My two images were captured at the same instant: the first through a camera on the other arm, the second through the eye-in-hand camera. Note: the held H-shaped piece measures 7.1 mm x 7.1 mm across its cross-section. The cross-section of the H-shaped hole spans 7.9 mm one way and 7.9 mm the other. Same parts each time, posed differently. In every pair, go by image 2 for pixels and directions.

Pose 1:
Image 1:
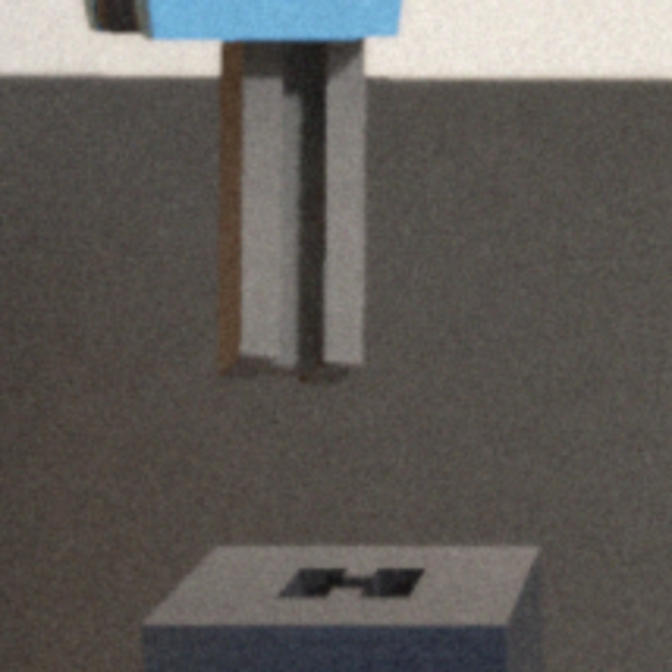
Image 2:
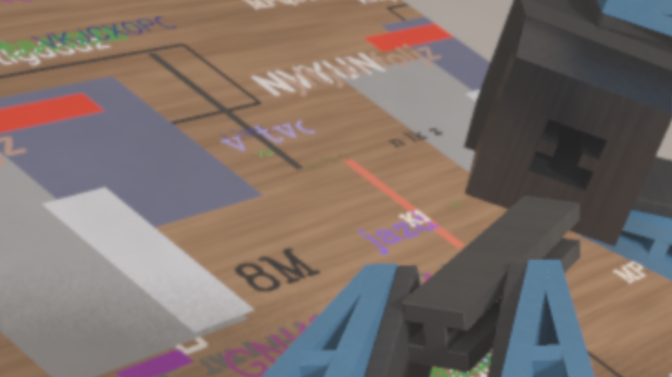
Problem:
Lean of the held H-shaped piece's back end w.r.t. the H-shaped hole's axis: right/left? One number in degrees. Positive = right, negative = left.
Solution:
-19

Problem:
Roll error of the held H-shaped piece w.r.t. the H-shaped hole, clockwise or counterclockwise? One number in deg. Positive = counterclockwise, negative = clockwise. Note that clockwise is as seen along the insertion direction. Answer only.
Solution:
23

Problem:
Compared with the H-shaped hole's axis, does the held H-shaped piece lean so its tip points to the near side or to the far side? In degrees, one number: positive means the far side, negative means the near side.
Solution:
5

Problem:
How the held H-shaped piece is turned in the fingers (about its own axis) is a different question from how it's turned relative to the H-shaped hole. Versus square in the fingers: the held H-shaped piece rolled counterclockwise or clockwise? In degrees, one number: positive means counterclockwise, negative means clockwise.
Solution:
-2

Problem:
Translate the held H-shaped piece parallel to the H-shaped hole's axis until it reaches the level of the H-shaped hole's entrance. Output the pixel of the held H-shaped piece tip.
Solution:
(560,175)

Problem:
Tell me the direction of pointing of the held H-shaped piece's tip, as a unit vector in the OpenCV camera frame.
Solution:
[0.30, -0.41, 0.86]

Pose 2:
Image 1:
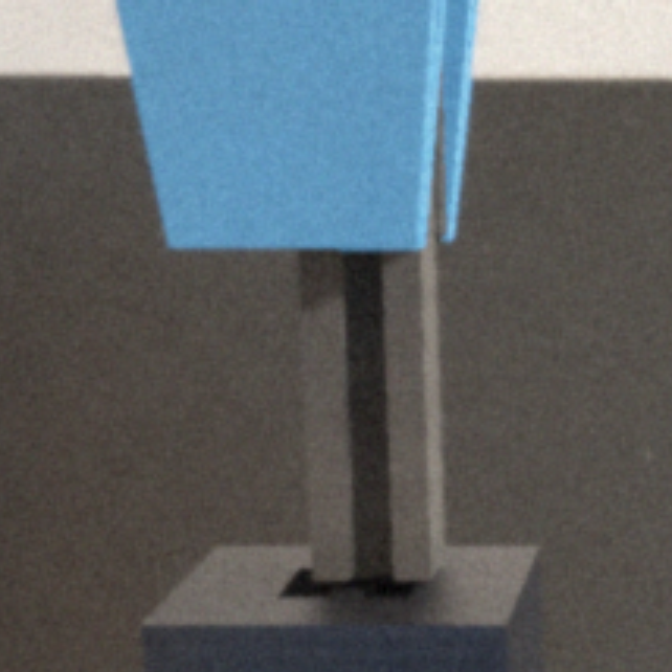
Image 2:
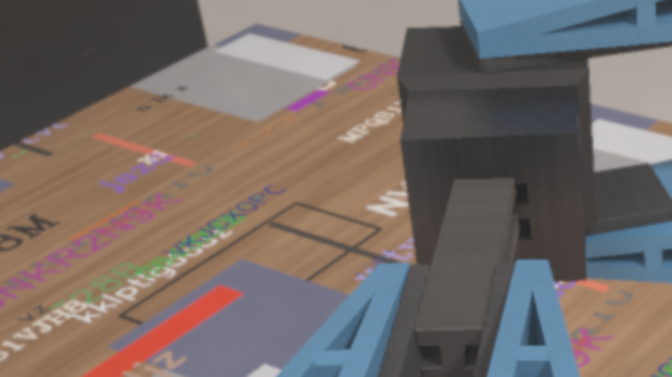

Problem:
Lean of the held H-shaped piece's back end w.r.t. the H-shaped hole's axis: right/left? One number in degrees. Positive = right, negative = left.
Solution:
-4

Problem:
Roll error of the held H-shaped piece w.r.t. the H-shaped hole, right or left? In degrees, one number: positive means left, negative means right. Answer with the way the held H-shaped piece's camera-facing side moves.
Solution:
1

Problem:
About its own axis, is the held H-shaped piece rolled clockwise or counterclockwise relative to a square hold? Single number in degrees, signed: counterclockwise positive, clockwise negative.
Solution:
0

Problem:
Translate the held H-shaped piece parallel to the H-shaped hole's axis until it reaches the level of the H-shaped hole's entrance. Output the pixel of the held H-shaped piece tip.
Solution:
(487,202)

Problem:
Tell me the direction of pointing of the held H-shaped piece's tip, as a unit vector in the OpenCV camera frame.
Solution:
[-0.01, -0.55, 0.83]

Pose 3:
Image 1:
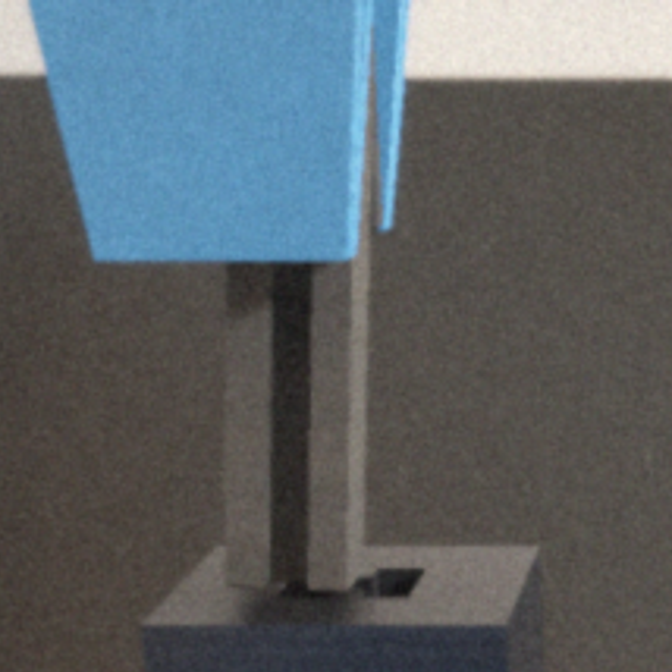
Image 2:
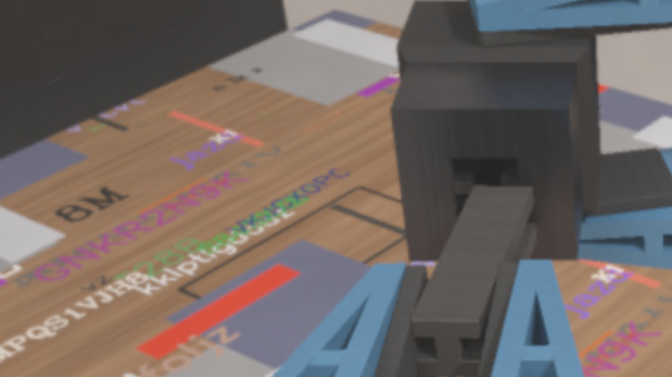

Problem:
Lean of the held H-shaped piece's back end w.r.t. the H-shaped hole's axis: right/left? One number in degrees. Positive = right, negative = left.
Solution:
-5

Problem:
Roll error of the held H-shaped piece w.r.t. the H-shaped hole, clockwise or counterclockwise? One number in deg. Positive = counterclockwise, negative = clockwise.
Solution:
1

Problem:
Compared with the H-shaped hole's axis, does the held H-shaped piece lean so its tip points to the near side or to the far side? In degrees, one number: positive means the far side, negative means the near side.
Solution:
2

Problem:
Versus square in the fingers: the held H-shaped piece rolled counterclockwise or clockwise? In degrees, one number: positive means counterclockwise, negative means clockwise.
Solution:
0

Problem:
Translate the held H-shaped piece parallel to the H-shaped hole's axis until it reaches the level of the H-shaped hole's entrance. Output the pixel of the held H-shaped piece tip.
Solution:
(506,209)

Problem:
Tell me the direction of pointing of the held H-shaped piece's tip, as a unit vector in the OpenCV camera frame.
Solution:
[0.07, -0.50, 0.86]
